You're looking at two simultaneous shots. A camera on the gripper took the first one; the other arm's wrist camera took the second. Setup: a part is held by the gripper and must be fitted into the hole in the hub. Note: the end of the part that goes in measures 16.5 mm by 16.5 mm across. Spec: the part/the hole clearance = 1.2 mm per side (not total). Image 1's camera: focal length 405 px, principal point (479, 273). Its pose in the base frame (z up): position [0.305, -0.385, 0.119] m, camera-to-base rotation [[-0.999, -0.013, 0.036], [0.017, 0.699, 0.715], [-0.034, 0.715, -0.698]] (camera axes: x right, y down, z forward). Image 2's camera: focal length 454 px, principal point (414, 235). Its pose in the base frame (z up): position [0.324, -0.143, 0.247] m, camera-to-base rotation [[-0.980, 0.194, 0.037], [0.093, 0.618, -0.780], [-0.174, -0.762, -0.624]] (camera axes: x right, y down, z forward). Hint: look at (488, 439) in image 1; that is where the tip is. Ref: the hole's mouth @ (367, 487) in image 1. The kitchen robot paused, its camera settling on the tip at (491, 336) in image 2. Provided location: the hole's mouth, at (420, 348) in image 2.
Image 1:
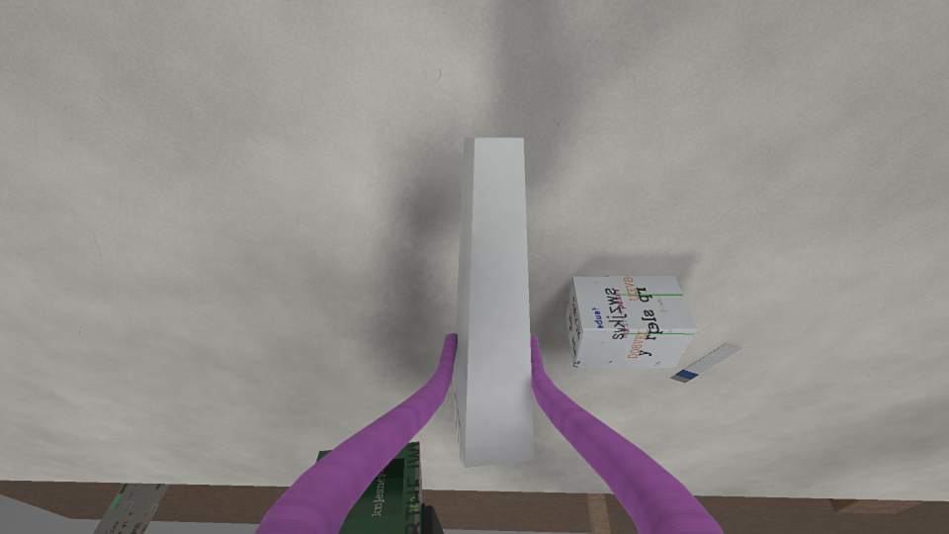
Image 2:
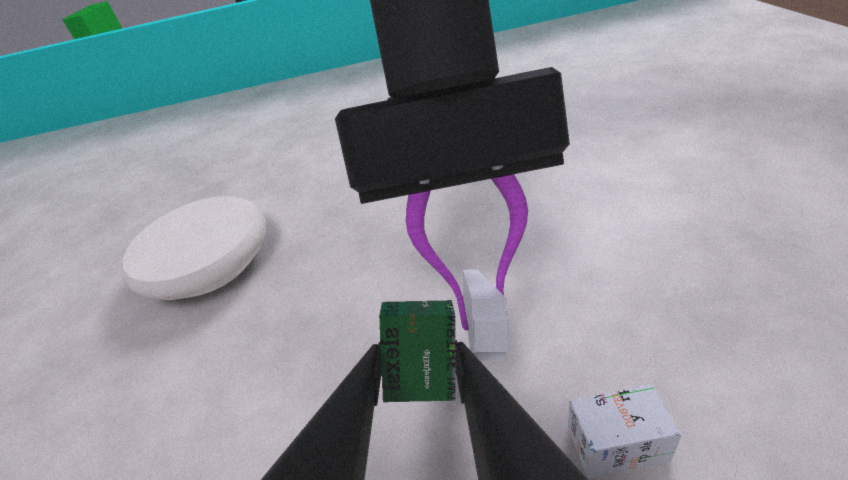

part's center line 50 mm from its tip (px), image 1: (490, 263)
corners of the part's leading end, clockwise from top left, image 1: (456, 423), (510, 418), (523, 458), (462, 465)
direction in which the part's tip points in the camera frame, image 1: [0.00, 0.95, 0.32]
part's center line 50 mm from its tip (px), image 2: (476, 298)
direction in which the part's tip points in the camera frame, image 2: [0.00, 0.21, -0.98]
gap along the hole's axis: 11.5 mm
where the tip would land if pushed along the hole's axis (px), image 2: (495, 347)
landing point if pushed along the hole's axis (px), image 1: (488, 473)

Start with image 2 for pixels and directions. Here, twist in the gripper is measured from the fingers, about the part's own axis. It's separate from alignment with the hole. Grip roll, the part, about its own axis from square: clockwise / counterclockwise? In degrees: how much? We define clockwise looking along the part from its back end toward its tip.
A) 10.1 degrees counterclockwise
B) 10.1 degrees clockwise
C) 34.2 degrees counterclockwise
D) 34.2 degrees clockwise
A

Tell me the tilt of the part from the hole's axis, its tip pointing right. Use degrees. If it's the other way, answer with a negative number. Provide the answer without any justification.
0.0

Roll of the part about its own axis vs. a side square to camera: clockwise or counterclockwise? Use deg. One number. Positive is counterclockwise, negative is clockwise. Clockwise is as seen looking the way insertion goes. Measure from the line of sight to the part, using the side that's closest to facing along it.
21.0

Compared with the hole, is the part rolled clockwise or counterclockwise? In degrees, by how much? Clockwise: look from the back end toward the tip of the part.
counterclockwise, 0.4 degrees
